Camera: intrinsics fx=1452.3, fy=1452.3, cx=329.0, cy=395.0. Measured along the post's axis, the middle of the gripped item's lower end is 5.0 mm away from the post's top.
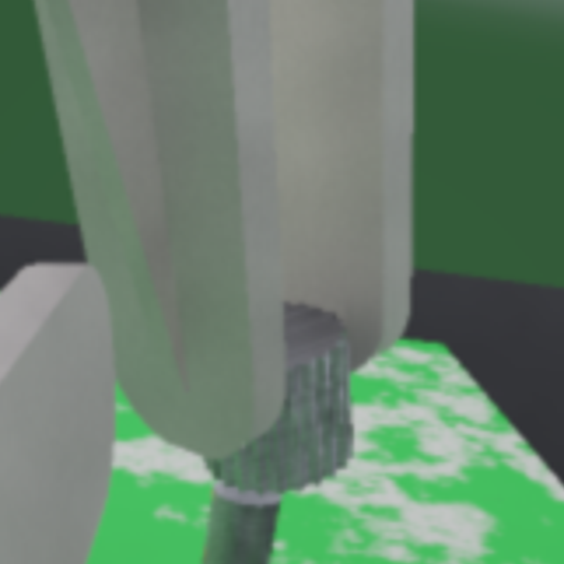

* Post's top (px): (247, 491)
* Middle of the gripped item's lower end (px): (278, 453)
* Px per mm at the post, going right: 8.5
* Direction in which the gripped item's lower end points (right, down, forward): [0.06, 0.87, 0.49]
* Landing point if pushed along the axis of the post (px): (272, 492)
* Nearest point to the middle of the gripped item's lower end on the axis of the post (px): (254, 452)
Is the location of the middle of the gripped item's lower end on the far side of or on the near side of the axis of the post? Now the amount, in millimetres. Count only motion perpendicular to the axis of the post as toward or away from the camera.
Far side, 1.0 mm
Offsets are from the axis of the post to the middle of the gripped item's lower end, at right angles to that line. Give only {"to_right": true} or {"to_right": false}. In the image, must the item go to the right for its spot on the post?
{"to_right": false}
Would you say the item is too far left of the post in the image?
No
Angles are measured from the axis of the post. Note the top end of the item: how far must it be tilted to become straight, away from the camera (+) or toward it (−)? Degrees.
12.6°
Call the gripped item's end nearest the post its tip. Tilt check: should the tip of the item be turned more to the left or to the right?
left
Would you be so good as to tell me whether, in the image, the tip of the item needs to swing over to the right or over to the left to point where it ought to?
It needs to swing 12.8° over to the left.
